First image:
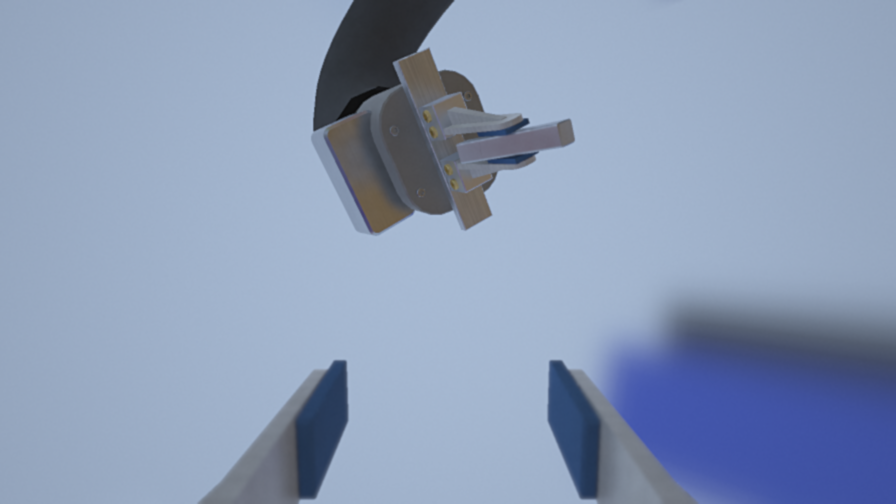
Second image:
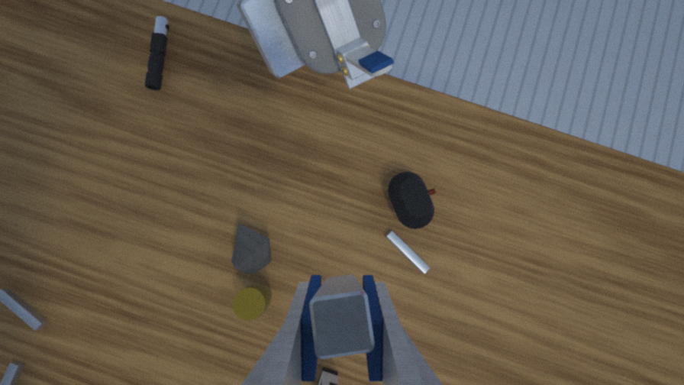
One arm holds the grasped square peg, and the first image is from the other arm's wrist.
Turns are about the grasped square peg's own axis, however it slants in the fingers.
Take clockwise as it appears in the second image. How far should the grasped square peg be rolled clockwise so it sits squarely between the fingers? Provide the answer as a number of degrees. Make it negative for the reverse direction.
+8.1

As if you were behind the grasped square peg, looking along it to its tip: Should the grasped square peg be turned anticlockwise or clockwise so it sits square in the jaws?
Clockwise

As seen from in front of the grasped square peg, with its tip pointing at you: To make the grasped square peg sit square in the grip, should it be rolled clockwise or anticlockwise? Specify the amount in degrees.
8.1° anticlockwise

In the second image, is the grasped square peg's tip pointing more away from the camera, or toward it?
Away

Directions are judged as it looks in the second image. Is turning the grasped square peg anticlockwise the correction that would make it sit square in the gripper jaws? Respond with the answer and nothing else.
No
